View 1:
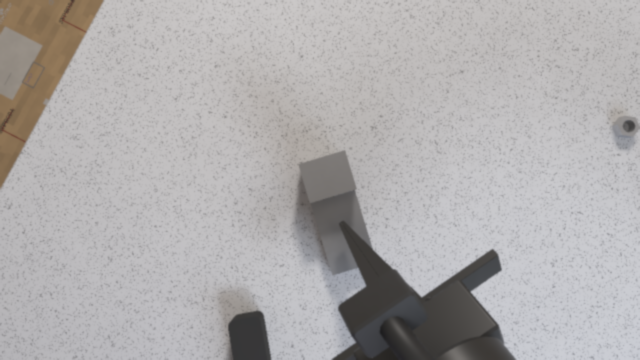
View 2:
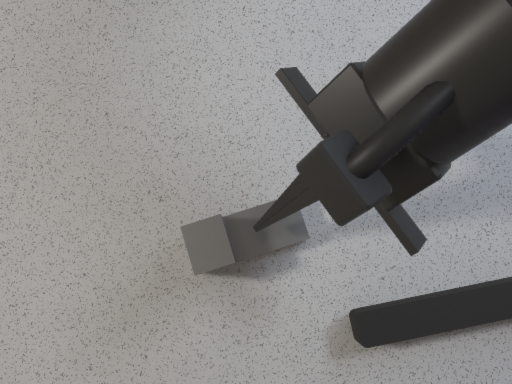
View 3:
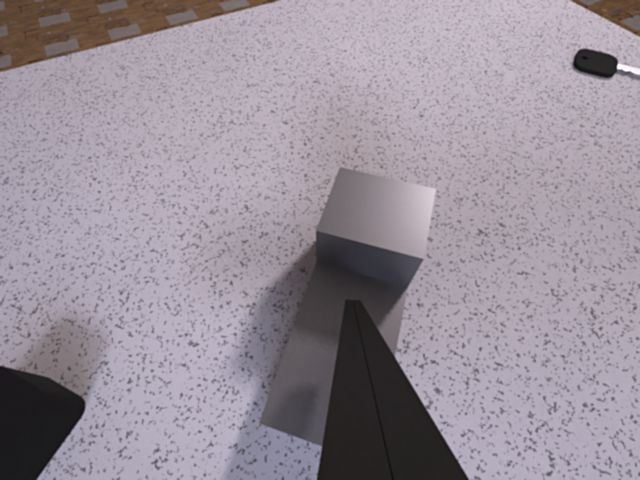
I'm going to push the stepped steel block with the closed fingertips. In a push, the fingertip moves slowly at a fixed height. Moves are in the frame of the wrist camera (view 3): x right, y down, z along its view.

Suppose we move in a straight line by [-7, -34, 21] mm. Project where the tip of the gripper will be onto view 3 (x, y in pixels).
[328, 208]

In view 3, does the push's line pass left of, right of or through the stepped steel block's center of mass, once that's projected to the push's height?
Left of it

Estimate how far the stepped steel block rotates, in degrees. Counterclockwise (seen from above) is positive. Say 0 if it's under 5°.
-11

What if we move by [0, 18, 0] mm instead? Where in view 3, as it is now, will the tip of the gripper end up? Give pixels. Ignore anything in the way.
[351, 371]

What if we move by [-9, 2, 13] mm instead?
[323, 310]
